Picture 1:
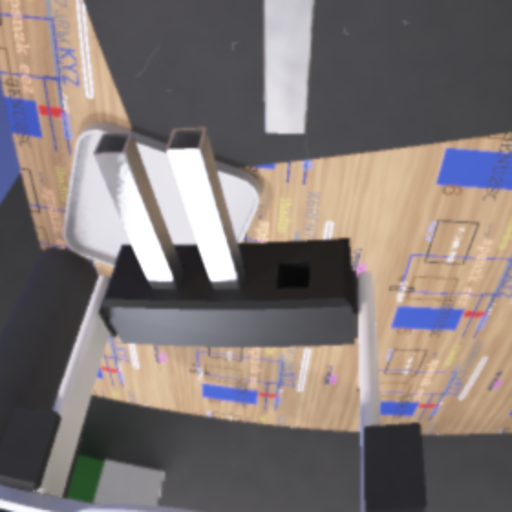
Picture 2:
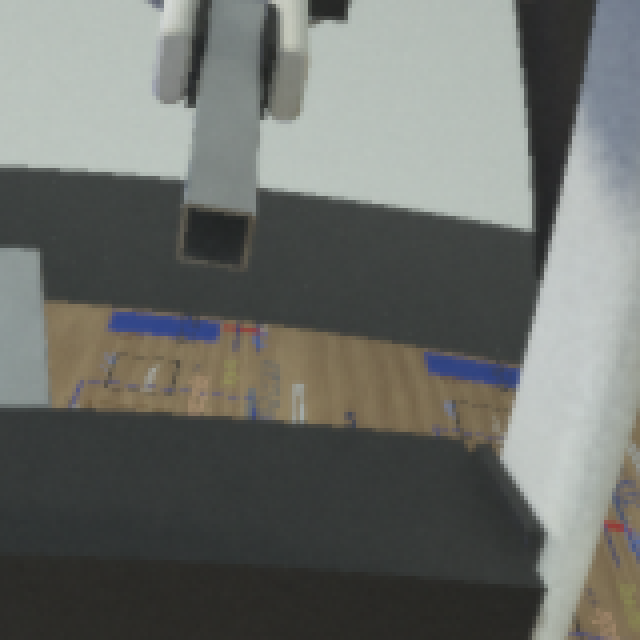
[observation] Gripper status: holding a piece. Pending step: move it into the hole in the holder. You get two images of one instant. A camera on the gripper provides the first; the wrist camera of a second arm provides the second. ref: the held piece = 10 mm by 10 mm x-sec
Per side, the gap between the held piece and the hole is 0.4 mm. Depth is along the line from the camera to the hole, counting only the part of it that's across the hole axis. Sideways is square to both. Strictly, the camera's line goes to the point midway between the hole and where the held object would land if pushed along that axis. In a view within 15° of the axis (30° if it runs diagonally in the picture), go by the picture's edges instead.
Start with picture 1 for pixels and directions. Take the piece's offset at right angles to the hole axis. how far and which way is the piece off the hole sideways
6 mm right

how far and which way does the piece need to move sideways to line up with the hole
6 mm left

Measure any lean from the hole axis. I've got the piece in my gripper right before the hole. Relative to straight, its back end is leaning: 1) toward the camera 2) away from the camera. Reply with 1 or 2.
1

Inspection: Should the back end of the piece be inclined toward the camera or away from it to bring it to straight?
The back end should be inclined 15° away from the camera.

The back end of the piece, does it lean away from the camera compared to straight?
No

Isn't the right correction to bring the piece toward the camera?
No

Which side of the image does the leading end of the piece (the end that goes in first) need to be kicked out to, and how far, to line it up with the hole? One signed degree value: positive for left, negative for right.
-7°
